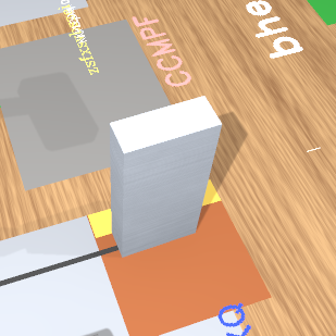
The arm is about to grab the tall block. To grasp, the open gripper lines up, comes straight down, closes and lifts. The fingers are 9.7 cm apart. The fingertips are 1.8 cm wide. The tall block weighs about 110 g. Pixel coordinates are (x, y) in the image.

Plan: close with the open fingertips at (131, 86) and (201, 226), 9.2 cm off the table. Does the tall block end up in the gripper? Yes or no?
Yes
